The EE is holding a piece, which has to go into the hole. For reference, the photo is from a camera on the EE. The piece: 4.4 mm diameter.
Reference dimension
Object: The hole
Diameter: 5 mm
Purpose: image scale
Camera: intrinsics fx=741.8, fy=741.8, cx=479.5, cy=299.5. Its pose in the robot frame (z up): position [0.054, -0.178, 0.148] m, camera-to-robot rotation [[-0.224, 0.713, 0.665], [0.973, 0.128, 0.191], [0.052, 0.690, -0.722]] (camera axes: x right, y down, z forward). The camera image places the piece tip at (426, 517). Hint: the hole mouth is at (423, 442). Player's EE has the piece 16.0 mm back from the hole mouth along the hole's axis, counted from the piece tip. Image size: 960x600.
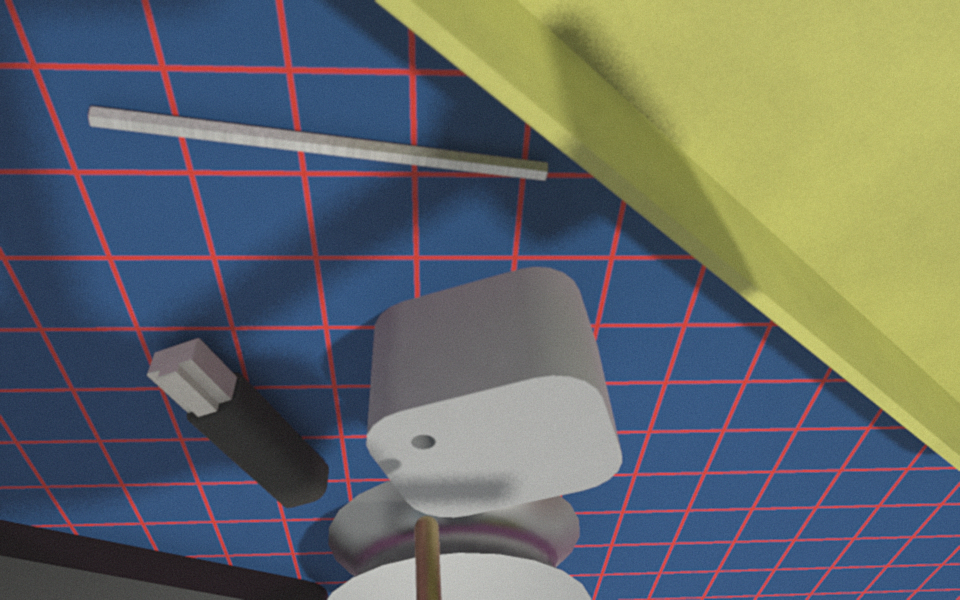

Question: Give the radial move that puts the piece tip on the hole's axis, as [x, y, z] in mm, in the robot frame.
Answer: [-1.0, -0.7, 0.0]
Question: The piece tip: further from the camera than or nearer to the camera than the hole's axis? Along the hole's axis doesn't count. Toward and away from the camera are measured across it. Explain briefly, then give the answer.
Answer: Tip at (426, 517), hole at (423, 442)
Gap along the axis ≈ 16.0 mm
Pushed straight in, it lands at (426, 445)
Its miss has a component of 3.4 px further from the camera
Scale that way ≈ 2.95 px/mm
Offset = 3.4 / 2.95 = 1.2 mm
Answer: Further
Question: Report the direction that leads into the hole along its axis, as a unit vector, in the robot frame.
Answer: [0.00, 0.00, -1.00]
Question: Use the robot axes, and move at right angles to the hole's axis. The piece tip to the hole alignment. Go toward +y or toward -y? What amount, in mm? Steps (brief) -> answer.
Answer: Move to the right ≈ -0.6 mm, along [-0.17, 0.99, 0.00]
Move further from the camera ≈ -1.2 mm, along [0.99, 0.17, 0.00]
y: -0.6 × 0.99 + -1.2 × 0.17 = -0.8 mm
Answer: 0.8 mm -y
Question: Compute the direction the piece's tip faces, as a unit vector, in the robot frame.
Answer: [-0.01, -0.03, -1.00]
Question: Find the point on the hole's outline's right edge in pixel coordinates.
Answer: (435, 442)
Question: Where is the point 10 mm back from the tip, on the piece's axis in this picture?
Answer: (427, 568)
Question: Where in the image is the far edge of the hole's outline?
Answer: (423, 449)
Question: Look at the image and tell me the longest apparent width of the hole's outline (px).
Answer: 25
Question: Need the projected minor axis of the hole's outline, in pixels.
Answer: 15
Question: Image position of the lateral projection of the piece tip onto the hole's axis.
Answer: (423, 514)
